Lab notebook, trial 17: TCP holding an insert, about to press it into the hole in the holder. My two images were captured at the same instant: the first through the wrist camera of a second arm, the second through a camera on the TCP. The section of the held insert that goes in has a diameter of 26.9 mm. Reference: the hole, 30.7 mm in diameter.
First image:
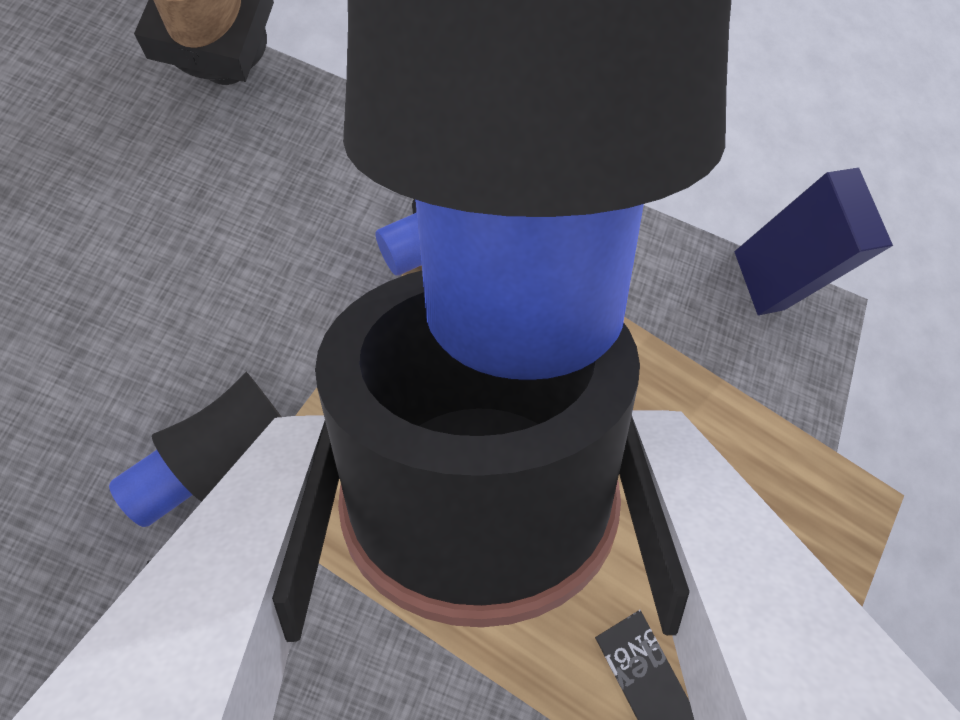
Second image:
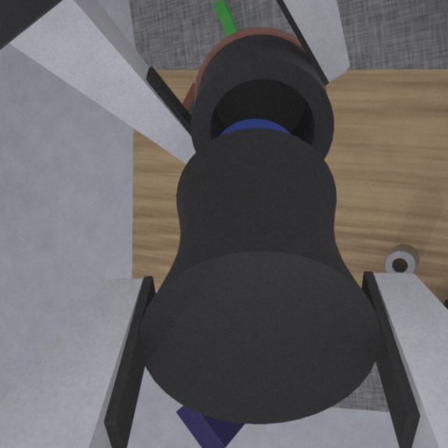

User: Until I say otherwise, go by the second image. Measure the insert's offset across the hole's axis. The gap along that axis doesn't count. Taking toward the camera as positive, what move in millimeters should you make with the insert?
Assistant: 8.9 mm

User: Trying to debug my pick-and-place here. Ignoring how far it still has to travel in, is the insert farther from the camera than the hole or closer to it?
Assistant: Farther

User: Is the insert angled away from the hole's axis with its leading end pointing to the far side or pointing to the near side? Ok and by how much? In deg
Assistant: 1° to the far side
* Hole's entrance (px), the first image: x=477, y=348
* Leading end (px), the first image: x=524, y=316
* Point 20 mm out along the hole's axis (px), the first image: x=475, y=209
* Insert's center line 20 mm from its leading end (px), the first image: x=528, y=181
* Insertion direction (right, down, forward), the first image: [0.01, 0.76, 0.65]
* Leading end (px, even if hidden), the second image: x=255, y=160
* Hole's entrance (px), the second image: x=262, y=131
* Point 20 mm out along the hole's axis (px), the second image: x=264, y=161
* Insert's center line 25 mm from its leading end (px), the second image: x=256, y=201
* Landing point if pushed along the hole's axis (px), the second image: x=255, y=159
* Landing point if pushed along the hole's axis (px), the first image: x=523, y=318

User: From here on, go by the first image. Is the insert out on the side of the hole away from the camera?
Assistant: Yes

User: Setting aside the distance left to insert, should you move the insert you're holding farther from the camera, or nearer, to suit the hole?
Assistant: Nearer
